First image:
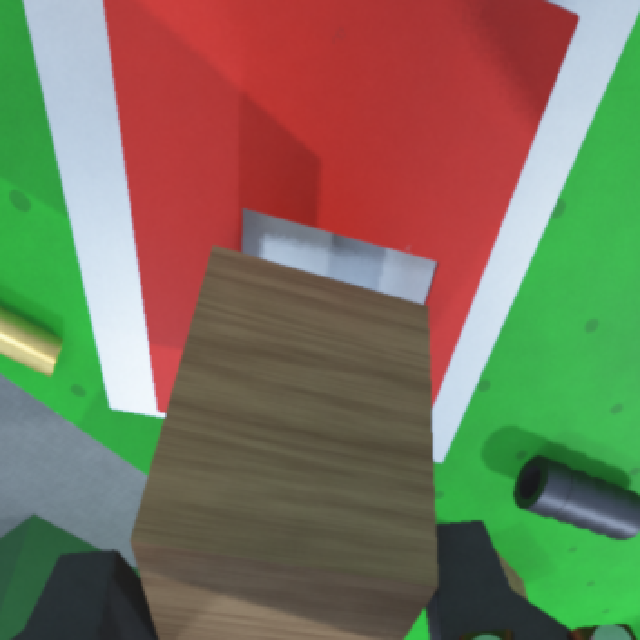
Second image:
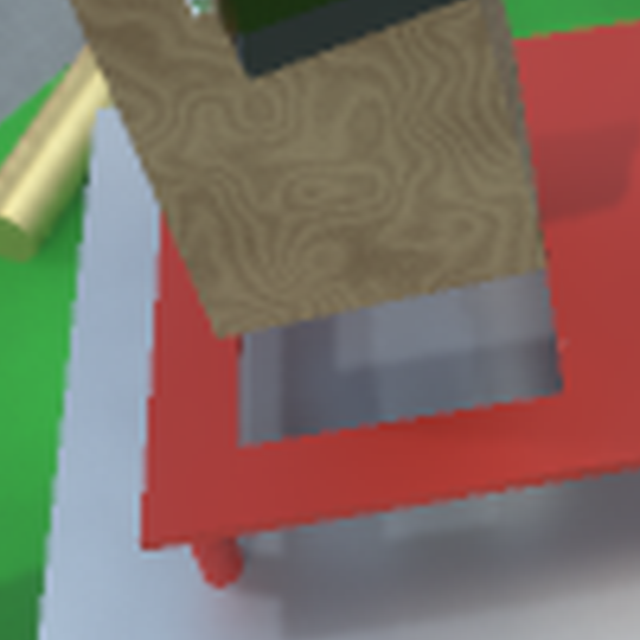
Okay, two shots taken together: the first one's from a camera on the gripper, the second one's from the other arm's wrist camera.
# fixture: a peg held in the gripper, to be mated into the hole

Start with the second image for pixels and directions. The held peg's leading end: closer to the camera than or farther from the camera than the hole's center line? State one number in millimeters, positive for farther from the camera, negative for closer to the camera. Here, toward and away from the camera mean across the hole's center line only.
3.8

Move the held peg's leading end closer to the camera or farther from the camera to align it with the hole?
closer

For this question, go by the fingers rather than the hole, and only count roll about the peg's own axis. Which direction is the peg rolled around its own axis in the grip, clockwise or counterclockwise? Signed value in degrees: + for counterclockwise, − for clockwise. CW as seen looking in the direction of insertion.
-16.9

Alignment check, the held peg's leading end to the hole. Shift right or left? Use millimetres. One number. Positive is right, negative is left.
-1.0

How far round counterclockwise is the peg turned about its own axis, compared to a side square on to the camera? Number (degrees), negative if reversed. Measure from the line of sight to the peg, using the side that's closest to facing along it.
-11.0

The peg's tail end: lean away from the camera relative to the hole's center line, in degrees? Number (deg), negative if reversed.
4.2

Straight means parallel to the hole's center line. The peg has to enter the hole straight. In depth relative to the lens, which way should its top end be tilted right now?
Toward the lens

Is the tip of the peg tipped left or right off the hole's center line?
right
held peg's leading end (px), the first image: (312,369)
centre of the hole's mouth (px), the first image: (330,332)
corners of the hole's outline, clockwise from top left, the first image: (242,208), (439,262), (391,418), (238,390)
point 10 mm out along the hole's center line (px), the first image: (330,359)
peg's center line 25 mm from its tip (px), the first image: (302,460)
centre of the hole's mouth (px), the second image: (392,284)
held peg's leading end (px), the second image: (376,179)
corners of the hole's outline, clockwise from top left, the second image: (241,188), (527,143), (564,393), (236,447)
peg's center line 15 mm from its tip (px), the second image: (347,90)
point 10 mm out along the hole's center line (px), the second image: (380,233)
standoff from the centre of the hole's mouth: 15.1 mm
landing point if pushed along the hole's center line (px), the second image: (394,257)
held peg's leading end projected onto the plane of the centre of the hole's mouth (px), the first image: (312,325)
